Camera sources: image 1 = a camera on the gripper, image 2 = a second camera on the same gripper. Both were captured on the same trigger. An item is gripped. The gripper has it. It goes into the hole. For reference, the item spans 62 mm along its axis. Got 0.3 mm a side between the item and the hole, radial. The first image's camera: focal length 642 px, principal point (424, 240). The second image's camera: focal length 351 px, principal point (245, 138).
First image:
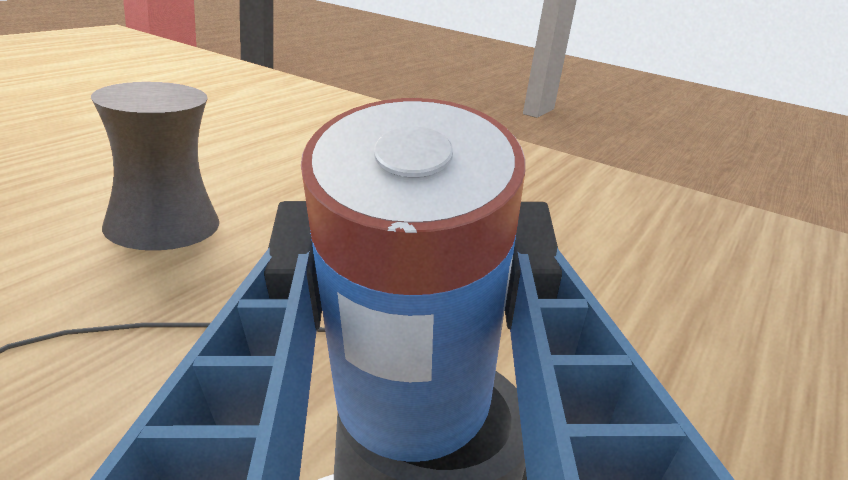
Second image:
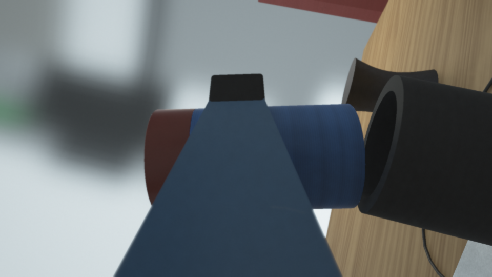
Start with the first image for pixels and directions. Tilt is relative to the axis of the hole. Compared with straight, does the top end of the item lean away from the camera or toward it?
toward
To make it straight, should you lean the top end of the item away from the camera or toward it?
away
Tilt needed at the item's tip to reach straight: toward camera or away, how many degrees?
Toward, 16°
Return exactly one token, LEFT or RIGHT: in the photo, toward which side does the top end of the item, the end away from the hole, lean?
LEFT
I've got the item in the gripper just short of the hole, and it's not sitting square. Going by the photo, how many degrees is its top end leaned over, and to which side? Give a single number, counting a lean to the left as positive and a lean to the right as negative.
4°
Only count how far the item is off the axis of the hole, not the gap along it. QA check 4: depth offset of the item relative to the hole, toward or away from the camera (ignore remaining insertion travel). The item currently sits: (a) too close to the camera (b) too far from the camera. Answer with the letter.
a
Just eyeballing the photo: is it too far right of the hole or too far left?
It's too far left.
